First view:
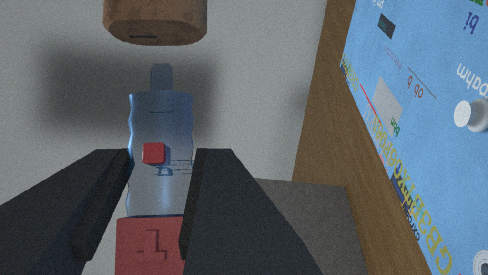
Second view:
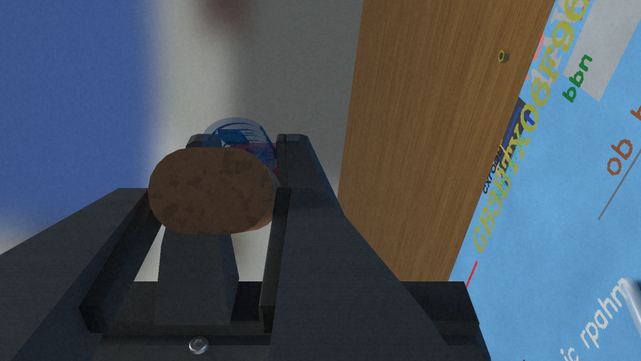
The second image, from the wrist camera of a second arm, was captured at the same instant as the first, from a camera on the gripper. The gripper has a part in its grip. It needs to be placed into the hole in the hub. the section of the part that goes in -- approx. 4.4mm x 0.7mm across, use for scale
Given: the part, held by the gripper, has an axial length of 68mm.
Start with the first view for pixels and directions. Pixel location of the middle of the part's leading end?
[162, 64]
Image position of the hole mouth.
[143, 36]
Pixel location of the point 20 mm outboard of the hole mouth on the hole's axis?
[139, 156]
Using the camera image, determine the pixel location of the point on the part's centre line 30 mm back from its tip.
[159, 219]
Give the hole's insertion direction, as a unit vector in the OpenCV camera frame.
[-0.01, -0.99, 0.12]
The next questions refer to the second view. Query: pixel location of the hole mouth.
[219, 189]
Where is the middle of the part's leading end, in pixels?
[226, 130]
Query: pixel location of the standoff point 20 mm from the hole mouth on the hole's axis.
[241, 195]
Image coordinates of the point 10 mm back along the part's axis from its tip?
[238, 143]
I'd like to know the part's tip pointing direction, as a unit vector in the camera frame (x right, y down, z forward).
[-0.02, -0.14, -0.99]
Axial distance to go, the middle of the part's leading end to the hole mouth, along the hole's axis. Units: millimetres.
1.0 mm
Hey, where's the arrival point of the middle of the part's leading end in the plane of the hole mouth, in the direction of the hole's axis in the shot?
[224, 129]
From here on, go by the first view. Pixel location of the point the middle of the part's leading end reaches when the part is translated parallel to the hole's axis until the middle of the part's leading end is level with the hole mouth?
[162, 59]
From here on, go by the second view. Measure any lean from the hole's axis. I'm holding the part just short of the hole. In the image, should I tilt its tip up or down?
Down
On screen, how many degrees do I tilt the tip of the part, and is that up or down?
3°, down
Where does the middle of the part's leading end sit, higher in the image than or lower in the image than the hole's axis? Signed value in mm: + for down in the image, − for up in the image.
-10.5
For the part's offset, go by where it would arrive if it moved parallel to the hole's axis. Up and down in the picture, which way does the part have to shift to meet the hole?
Down
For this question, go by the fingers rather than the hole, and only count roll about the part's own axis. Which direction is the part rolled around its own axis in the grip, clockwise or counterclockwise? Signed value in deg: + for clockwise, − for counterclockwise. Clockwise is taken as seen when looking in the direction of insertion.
0
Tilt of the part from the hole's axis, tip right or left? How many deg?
left, 1°
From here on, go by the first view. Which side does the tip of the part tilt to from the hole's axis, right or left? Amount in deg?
0°
